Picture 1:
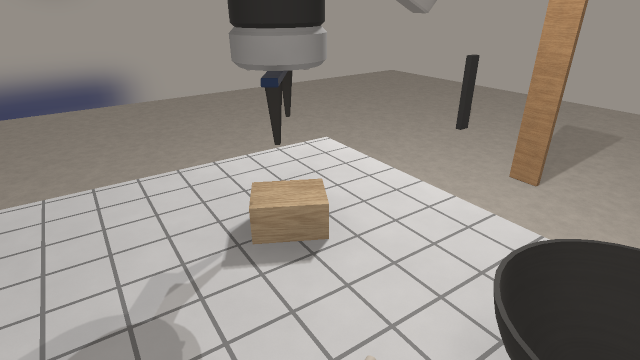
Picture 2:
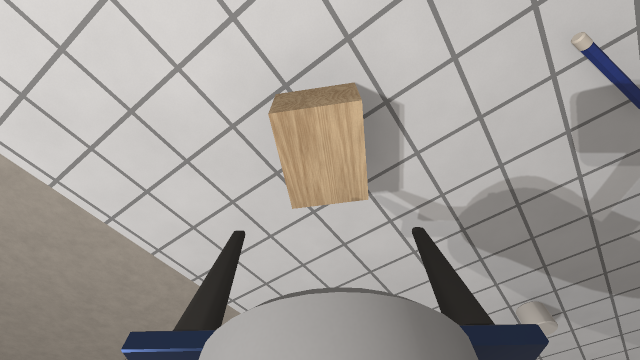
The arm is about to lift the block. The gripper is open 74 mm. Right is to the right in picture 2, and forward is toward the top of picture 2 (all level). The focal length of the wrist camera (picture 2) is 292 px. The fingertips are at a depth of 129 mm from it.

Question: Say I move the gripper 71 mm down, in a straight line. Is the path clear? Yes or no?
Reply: Yes
